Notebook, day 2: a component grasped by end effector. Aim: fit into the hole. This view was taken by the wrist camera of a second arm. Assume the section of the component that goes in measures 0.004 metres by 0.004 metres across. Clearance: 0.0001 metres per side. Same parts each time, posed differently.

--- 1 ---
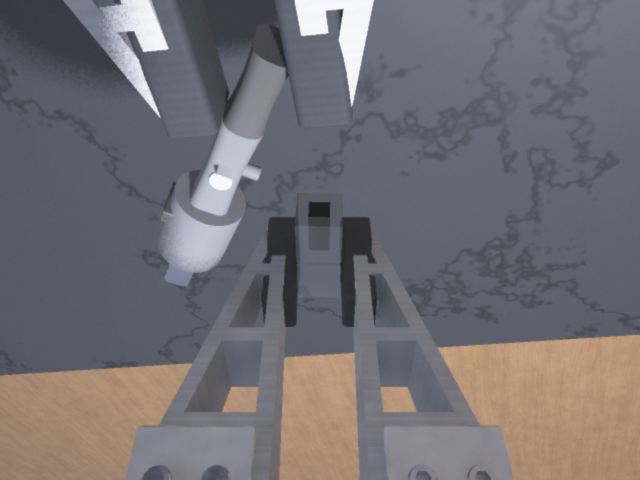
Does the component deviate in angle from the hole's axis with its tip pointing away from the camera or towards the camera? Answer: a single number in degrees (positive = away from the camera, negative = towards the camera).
+5
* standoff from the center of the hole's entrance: 1 mm

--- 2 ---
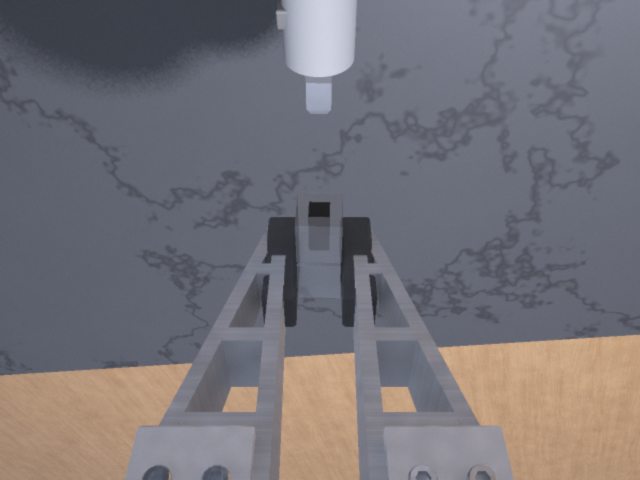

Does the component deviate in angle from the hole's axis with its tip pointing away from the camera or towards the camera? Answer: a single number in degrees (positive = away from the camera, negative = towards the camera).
0
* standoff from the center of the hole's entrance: 23 mm

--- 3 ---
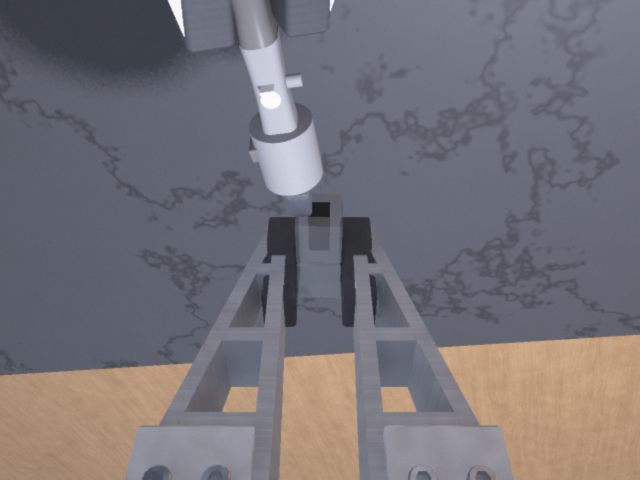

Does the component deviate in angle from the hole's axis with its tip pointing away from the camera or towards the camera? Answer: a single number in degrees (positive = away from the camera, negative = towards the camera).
-1
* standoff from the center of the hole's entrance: 0 mm

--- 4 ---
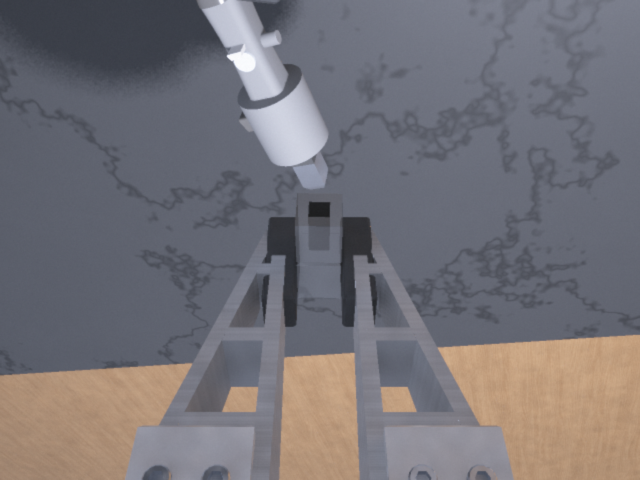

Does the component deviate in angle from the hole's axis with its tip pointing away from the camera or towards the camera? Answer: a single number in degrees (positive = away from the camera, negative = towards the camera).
-1
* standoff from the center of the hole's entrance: 10 mm

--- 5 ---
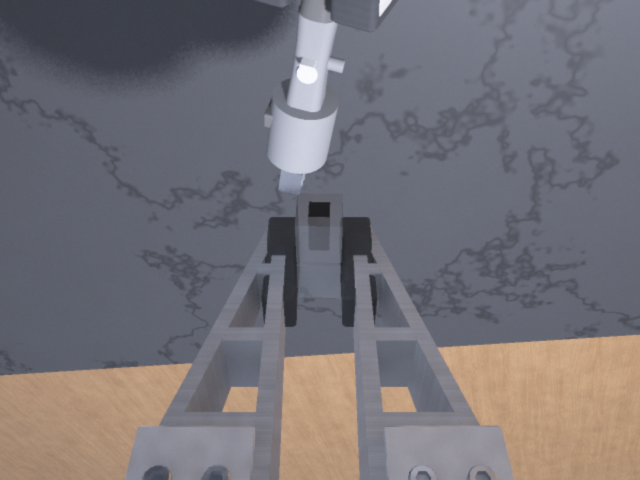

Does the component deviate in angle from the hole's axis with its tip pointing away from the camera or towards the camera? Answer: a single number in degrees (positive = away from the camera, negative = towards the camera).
+3
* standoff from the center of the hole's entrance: 5 mm

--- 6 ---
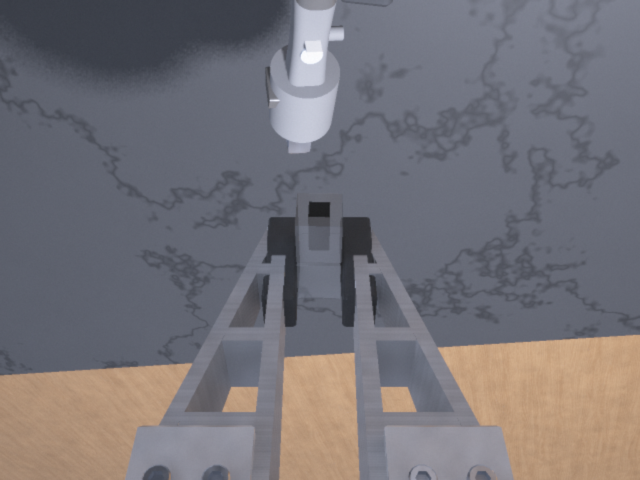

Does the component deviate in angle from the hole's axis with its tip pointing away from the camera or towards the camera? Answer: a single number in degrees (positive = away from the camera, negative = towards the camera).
+17
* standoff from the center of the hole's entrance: 11 mm
